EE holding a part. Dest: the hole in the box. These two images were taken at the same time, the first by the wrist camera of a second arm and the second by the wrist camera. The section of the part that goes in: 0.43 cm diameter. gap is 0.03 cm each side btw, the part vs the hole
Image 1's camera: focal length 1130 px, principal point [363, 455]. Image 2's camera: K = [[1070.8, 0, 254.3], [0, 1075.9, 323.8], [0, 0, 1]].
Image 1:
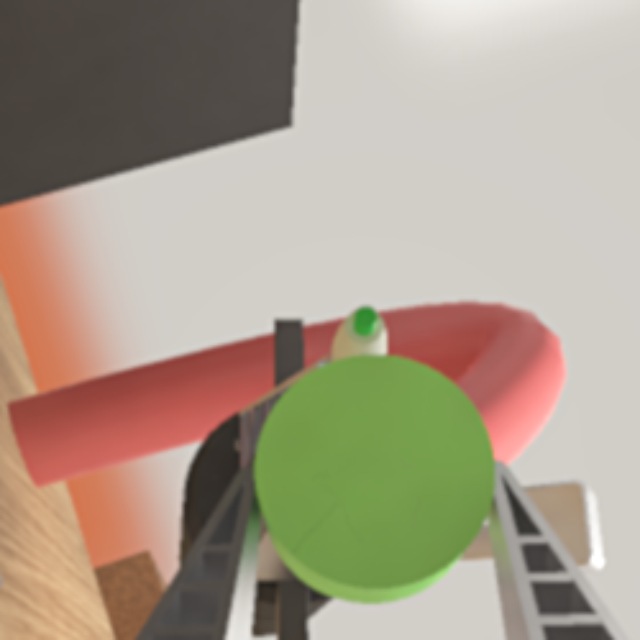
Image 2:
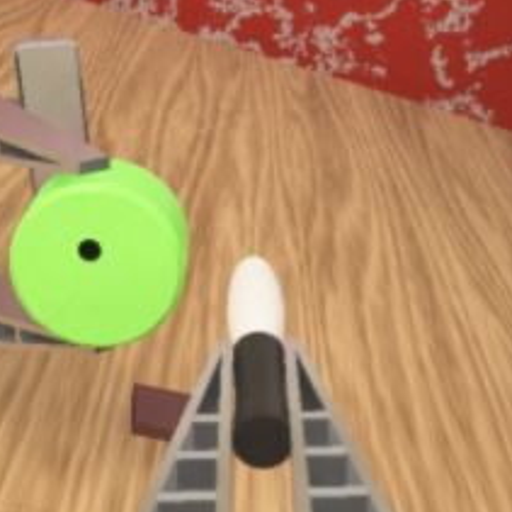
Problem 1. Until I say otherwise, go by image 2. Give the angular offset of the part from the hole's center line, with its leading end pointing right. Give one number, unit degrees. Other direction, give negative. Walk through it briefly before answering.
Leading end at [252, 263]
50 mm back along its center line: [259, 369]
If it were straight, that would be at [255, 361]
The difference has a component of 5.3 px right
At about 5.75 px/mm, that's 5.3 / 5.75 = 0.9 mm
Its tail end leans asin(0.9 / 50) = 1° that way, so its leading end points left
Final answer: -1
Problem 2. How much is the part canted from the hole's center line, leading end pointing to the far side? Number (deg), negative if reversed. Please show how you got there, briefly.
If it were straight, the part would be seen about 20° from end-on
It's seen about 21° from end-on
Its tail end leans 21 - 20 = 1° to the far side, so its leading end points to the near side
Final answer: -1
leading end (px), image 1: [366, 316]
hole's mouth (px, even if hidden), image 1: [395, 502]
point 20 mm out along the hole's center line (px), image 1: [389, 523]
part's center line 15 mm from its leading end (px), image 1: [360, 342]
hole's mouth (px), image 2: [89, 250]
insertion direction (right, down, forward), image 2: [-0.01, -0.39, 0.92]
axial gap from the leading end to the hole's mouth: 0.2 mm
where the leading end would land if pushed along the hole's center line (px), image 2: [252, 263]
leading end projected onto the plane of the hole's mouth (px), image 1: [366, 315]
